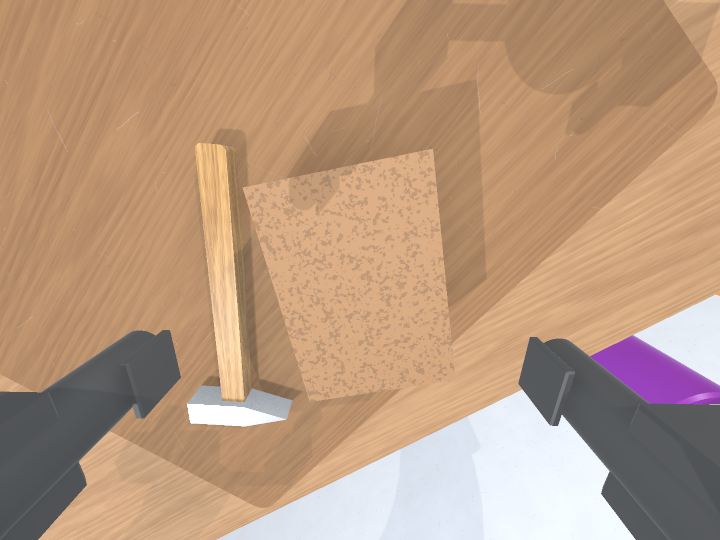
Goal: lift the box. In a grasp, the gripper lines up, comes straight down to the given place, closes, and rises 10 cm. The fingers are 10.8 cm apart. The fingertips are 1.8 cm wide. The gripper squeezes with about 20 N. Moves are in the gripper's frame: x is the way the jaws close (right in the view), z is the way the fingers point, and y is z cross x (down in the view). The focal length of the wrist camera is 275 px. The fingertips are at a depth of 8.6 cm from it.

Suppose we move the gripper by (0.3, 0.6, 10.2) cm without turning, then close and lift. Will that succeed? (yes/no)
yes

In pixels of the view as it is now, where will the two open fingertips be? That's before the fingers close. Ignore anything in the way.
(280, 268) and (440, 271)

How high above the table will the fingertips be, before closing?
3.5 cm

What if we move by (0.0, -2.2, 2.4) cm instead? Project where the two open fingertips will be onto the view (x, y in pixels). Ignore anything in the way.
(206, 263) and (499, 269)

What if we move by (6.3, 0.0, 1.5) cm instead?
(377, 332) and (674, 338)

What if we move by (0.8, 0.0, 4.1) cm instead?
(252, 299) and (491, 303)
